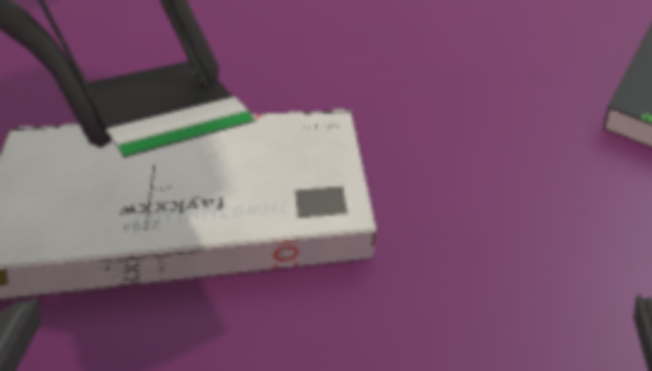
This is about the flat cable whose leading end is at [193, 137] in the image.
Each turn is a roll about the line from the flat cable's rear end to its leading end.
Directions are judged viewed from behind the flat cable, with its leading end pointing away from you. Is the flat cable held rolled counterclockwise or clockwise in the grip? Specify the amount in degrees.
counterclockwise, 22°
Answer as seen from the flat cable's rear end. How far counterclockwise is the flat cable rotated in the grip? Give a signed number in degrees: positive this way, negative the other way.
22
